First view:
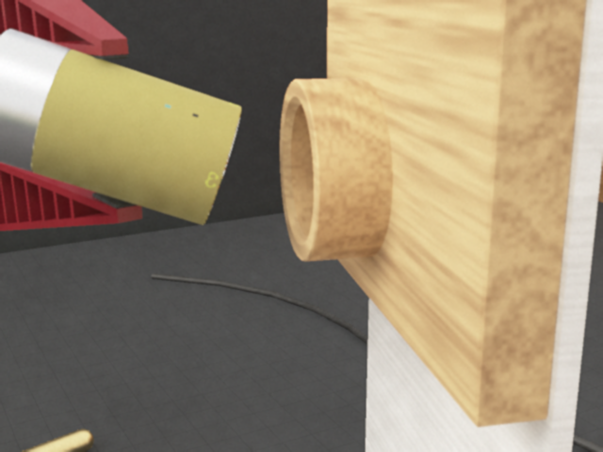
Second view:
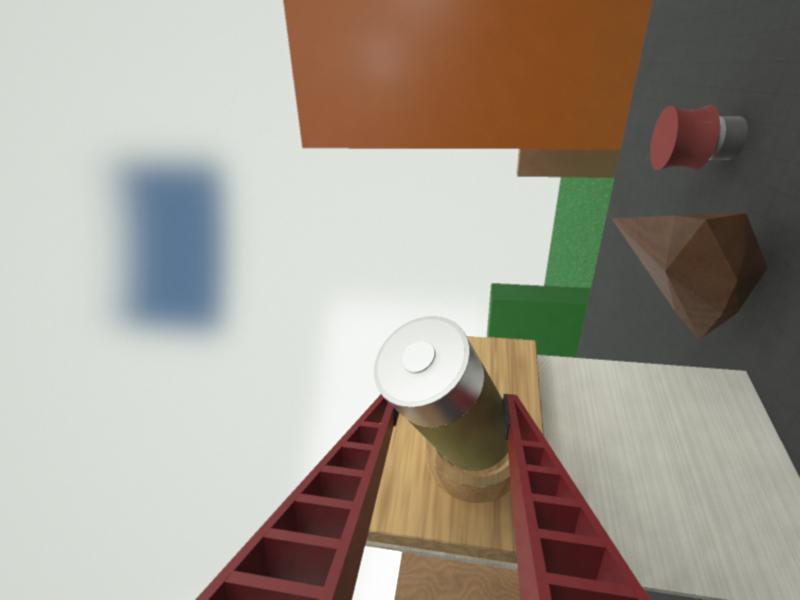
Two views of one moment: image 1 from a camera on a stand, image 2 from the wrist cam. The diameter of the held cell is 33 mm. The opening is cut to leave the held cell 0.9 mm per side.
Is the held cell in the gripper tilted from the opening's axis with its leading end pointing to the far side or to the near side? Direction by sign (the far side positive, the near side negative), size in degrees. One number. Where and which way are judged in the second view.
9

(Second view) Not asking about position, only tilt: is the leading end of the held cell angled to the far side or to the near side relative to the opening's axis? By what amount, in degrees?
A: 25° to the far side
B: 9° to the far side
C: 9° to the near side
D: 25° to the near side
B

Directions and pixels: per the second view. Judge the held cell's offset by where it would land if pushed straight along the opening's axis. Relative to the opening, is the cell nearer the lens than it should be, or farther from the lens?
Nearer

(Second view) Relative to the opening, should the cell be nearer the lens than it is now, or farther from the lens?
Farther

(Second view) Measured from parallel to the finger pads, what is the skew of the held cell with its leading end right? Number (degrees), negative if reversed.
21

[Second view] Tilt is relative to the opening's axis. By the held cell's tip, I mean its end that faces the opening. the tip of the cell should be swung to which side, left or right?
left

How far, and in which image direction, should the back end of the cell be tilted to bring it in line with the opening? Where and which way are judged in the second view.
19° to the right
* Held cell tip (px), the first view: (222, 166)
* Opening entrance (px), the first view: (296, 171)
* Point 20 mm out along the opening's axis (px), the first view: (220, 175)
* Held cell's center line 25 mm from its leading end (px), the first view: (131, 136)
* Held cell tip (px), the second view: (475, 430)
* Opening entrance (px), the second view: (474, 434)
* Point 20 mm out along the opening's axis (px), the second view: (477, 412)
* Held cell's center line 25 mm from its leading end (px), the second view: (455, 405)
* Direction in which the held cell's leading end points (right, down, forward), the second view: [0.41, 0.59, 0.69]
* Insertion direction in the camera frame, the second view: [0.07, 0.71, 0.70]
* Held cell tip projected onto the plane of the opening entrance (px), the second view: (472, 450)
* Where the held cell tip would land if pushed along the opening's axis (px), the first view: (290, 163)

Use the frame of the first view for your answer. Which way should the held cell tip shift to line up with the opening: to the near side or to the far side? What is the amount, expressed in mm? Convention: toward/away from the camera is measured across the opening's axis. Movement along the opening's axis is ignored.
7.6 mm to the near side

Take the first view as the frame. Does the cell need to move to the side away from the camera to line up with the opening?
No
